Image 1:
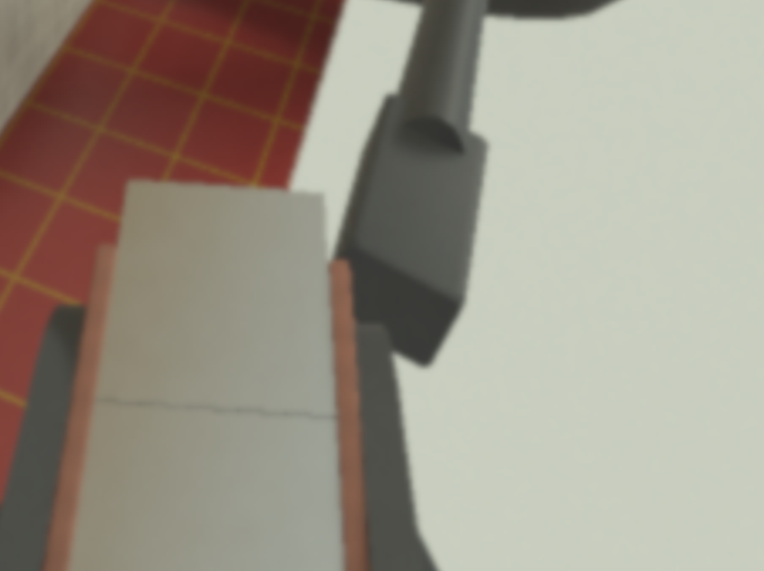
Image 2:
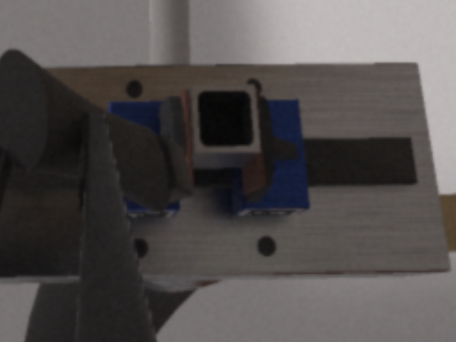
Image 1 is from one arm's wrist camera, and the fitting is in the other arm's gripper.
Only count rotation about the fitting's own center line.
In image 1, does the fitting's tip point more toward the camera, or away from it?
Toward

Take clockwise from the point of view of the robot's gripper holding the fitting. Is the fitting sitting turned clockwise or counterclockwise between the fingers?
Counterclockwise
